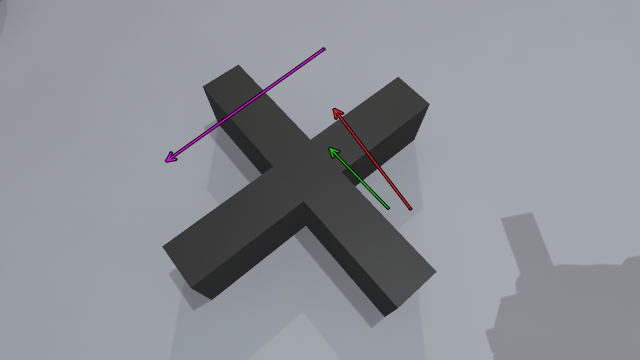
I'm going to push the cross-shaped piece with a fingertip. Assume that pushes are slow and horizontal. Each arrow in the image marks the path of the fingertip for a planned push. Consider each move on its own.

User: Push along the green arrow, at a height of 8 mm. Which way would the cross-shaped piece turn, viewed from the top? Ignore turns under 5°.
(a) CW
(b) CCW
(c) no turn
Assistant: b

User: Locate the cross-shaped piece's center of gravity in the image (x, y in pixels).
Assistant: (308, 184)

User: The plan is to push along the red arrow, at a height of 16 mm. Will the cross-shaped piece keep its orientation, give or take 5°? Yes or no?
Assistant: No
